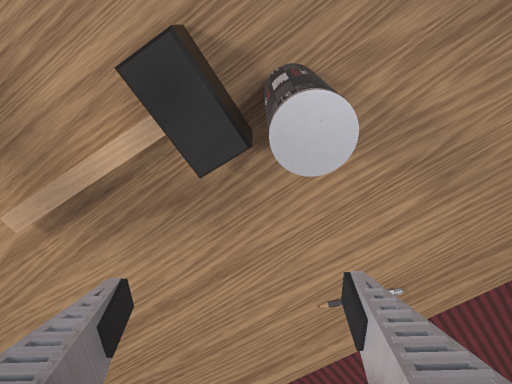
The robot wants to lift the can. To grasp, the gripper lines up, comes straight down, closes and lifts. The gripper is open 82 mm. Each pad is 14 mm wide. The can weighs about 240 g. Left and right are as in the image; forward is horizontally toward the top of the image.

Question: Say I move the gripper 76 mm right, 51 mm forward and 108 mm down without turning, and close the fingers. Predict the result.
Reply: A finger hits the can on the way in.

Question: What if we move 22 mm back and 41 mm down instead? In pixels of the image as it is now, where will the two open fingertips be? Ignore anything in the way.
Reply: (162, 268) and (319, 264)

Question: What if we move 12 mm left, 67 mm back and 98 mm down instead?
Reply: (171, 268) and (284, 265)

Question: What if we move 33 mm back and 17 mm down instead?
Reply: (153, 320) and (326, 315)

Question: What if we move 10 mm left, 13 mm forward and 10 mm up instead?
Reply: (87, 284) and (323, 277)
